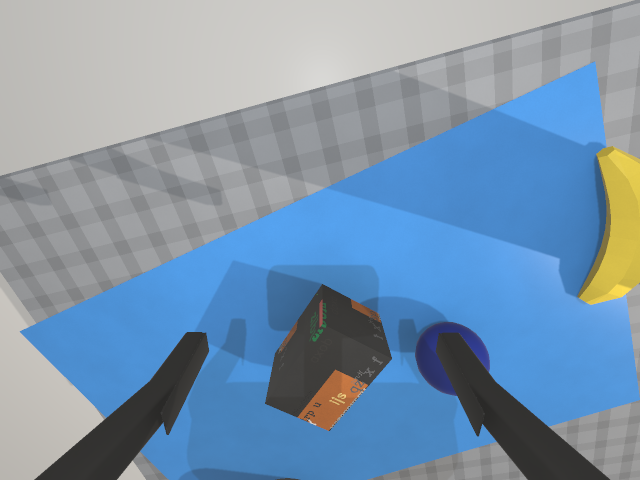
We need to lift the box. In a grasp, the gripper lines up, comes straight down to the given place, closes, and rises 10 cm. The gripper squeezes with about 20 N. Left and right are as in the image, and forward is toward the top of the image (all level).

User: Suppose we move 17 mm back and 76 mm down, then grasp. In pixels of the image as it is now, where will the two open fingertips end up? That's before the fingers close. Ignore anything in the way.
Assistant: (250, 285) and (393, 285)

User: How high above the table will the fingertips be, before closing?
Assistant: 14 mm

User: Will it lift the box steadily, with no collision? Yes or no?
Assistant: No

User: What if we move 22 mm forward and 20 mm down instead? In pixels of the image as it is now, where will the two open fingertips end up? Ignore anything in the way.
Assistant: (216, 272) and (428, 272)

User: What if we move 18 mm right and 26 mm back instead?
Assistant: (255, 389) and (469, 389)

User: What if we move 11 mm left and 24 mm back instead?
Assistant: (190, 384) and (404, 385)

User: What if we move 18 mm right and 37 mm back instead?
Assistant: (257, 407) and (464, 408)
